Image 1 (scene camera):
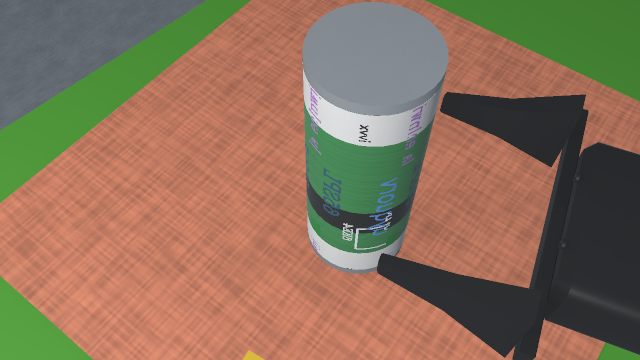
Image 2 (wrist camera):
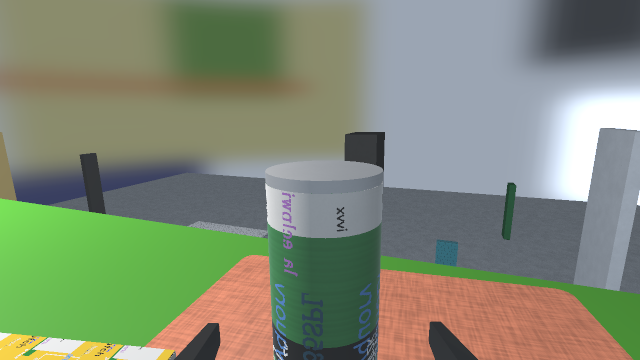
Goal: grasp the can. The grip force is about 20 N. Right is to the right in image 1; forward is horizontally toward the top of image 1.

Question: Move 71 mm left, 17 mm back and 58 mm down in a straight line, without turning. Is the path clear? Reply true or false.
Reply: false
